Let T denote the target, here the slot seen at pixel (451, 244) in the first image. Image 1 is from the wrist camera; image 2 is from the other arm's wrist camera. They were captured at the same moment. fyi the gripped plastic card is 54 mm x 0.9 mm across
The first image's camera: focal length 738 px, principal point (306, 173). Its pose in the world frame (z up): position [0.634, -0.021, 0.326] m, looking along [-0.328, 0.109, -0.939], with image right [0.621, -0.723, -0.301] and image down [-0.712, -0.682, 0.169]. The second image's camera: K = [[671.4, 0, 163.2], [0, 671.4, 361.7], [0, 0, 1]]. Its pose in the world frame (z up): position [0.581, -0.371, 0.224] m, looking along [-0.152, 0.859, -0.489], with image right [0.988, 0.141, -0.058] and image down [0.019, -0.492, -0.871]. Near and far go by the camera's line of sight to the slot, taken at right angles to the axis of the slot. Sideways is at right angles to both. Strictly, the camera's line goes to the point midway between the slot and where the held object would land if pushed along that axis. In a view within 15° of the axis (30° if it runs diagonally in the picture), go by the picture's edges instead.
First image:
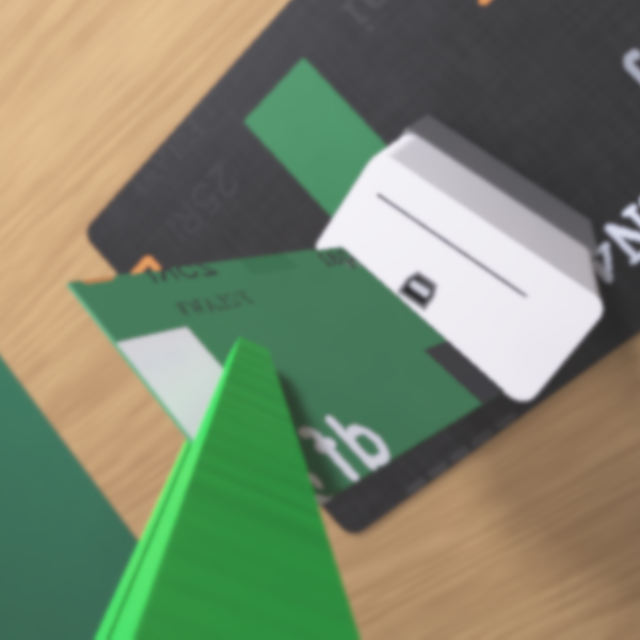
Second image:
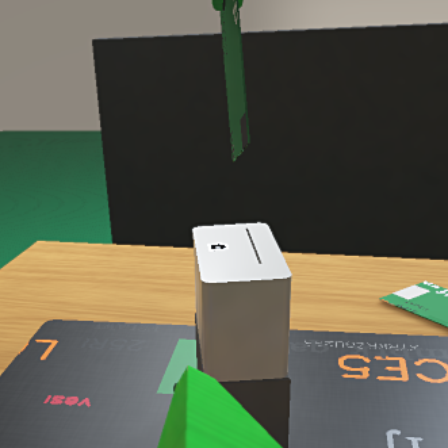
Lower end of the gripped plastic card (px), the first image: (417, 313)
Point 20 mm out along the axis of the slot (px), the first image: (442, 263)
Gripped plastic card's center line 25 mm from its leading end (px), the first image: (363, 330)
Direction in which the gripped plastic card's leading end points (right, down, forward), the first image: [0.59, 0.01, 0.81]
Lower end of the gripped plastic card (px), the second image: (240, 153)
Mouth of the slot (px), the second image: (253, 244)
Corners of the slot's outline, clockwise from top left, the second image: (245, 228), (247, 228), (261, 263), (258, 263)
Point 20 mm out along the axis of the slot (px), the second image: (253, 205)
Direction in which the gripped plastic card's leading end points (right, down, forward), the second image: [0.10, 0.98, 0.14]
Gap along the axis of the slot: 45.7 mm
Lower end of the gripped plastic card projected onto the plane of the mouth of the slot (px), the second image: (240, 245)
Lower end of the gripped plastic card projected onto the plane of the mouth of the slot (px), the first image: (441, 261)
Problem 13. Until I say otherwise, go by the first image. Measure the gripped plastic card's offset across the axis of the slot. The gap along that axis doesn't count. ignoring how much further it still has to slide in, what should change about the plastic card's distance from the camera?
make it closer
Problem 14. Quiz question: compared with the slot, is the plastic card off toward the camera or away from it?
Away from it
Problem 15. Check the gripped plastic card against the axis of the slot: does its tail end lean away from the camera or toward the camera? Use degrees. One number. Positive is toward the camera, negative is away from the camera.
1
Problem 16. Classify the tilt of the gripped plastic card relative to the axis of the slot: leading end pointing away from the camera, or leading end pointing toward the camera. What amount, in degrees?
Away, 1 degree
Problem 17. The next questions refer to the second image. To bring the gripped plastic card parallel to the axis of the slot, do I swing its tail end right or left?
Right
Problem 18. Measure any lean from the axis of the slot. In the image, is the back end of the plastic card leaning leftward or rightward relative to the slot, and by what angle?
Leftward, 5°
